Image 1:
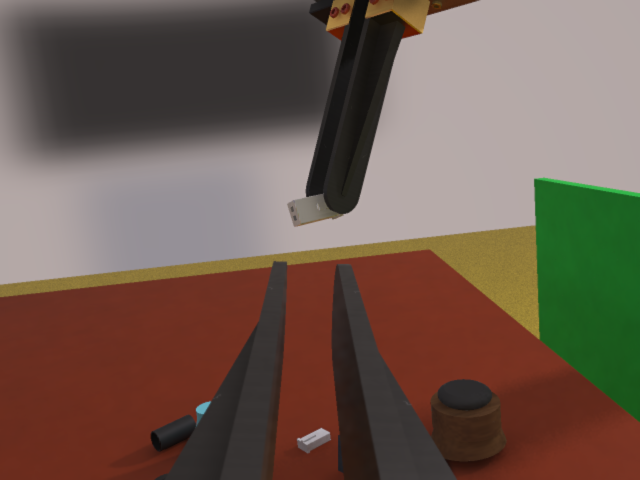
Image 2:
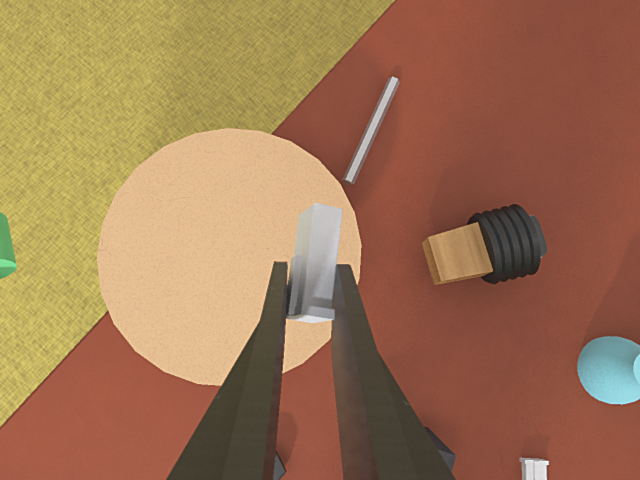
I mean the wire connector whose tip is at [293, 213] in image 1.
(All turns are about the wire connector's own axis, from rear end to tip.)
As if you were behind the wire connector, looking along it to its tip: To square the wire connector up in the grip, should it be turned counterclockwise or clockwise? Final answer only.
Counterclockwise
